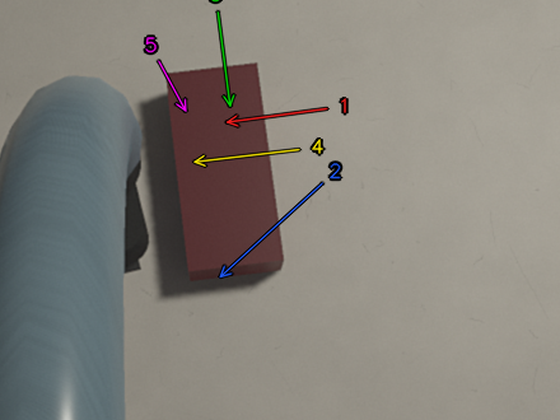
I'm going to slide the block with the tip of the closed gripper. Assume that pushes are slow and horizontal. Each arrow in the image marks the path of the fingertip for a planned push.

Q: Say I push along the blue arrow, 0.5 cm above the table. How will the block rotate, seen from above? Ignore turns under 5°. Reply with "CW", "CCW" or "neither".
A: CW
